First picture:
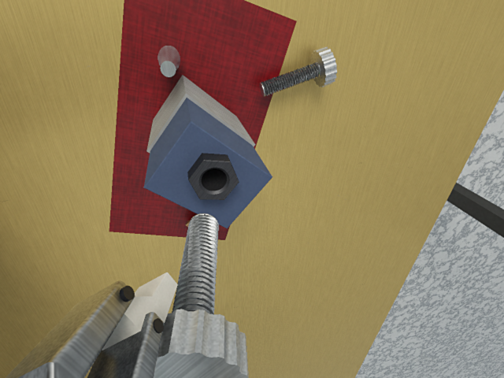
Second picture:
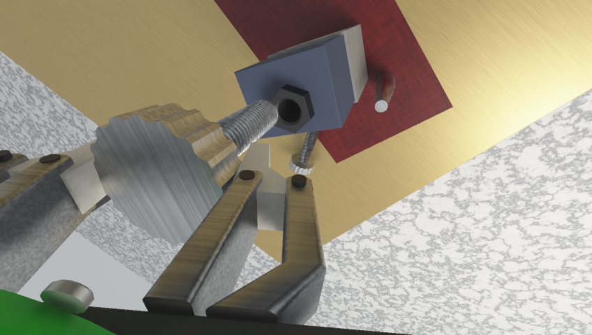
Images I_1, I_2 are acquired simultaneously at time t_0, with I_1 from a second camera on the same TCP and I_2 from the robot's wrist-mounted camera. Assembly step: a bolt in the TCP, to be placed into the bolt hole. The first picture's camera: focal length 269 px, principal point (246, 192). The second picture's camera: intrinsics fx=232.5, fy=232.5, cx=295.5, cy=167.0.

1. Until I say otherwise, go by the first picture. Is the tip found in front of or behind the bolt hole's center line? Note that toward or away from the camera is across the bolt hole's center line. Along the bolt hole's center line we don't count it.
behind

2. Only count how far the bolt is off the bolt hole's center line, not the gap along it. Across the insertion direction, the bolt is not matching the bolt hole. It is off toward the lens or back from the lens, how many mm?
Back from the lens, 6 mm.

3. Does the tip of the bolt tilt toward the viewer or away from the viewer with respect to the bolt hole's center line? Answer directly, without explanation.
away

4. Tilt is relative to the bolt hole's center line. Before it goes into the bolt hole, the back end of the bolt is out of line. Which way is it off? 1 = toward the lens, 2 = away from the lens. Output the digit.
1

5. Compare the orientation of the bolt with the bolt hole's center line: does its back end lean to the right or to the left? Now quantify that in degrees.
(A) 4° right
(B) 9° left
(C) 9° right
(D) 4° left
B

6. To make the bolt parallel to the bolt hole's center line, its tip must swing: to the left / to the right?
left
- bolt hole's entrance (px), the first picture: (214, 181)
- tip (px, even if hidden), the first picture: (203, 224)
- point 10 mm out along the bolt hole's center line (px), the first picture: (216, 187)
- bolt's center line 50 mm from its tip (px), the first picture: (196, 284)
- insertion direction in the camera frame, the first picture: [-0.22, -0.52, 0.82]
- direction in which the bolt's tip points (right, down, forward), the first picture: [-0.06, -0.52, 0.85]
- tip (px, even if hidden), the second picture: (264, 114)
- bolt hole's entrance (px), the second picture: (288, 112)
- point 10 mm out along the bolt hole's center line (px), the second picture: (283, 116)
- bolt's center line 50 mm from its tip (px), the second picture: (228, 139)
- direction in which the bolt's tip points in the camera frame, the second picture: [0.24, -0.45, 0.86]
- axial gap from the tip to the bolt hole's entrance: 44 mm
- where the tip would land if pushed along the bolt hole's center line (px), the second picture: (288, 94)
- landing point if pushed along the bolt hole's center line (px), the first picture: (198, 190)

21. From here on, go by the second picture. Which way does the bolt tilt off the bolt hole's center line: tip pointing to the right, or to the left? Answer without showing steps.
left

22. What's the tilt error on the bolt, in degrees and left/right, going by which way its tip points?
6° left

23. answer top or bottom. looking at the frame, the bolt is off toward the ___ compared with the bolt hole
top
